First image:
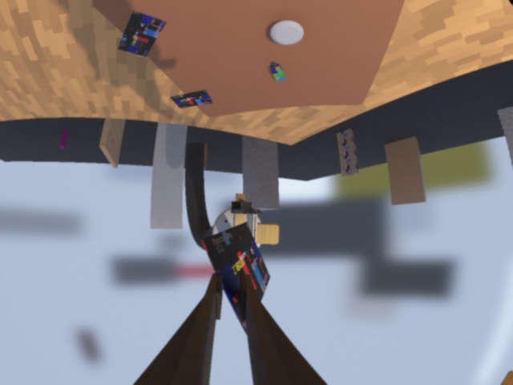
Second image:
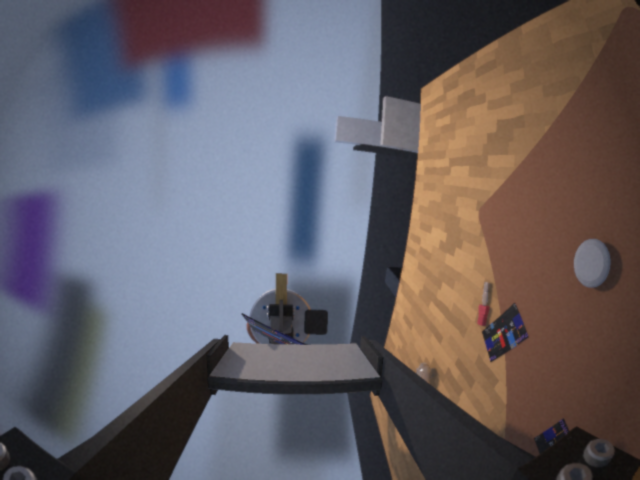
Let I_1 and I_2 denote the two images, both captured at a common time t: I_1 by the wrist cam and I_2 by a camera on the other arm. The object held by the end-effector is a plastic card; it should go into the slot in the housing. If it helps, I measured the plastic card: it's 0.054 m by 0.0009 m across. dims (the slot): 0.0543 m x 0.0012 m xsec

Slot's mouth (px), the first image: [254, 244]
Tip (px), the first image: [258, 249]
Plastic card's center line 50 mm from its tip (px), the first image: [243, 268]
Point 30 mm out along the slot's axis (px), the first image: [261, 249]
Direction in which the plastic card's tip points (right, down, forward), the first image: [0.21, 0.01, 0.98]
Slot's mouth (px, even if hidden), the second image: [294, 348]
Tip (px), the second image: [288, 336]
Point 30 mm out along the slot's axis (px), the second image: [294, 329]
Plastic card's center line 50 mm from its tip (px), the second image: [284, 342]
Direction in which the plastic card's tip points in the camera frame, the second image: [0.16, -0.42, -0.89]
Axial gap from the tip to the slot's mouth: 13.4 mm
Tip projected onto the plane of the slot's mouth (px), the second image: [288, 346]
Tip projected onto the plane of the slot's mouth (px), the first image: [255, 247]

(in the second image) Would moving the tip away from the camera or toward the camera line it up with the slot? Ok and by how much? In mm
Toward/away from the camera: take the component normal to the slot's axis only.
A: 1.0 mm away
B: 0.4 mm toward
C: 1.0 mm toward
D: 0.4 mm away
A

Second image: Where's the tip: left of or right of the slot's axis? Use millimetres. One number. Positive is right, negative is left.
-3.0

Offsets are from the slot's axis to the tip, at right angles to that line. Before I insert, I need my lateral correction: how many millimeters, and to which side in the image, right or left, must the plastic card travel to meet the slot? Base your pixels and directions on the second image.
3.0 mm, right

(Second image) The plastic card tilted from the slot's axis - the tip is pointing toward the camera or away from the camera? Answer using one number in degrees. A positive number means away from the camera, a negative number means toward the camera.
-23

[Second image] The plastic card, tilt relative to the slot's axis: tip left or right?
Right

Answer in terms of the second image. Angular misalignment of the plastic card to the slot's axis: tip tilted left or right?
Right

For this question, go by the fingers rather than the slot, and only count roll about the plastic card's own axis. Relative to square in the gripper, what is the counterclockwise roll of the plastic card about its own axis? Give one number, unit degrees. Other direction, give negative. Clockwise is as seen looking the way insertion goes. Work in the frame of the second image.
+26

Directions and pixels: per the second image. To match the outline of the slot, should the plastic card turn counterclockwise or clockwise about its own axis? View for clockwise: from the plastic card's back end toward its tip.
Clockwise
